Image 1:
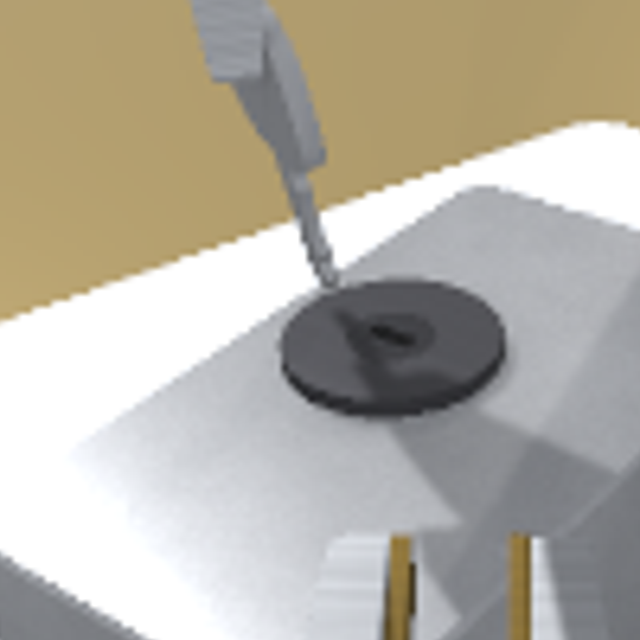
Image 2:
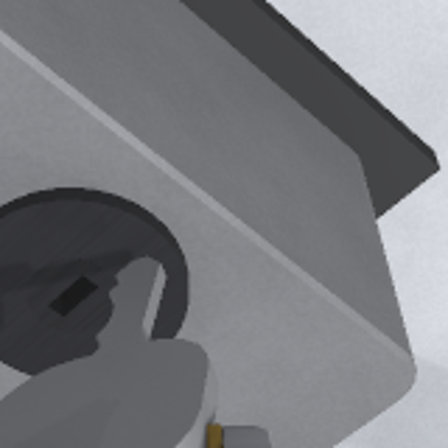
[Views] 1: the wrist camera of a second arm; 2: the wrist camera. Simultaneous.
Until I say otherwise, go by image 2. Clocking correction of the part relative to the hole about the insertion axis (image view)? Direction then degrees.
CCW 25 deg

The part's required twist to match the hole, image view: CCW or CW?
CCW

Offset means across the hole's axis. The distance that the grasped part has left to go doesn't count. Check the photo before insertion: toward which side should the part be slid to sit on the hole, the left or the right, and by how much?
The left, 8.9 mm

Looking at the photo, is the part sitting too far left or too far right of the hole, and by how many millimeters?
Too far right, 8.9 mm

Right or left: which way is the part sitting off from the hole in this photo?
right

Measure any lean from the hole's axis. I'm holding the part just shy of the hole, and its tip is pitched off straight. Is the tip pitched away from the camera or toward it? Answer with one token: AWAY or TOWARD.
AWAY

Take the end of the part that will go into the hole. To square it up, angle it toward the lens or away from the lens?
Toward the lens

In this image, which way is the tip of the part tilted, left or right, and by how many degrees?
Right, 9 degrees

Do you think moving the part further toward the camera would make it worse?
Yes

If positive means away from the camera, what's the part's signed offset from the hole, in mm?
-8.0 mm

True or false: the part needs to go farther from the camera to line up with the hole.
True
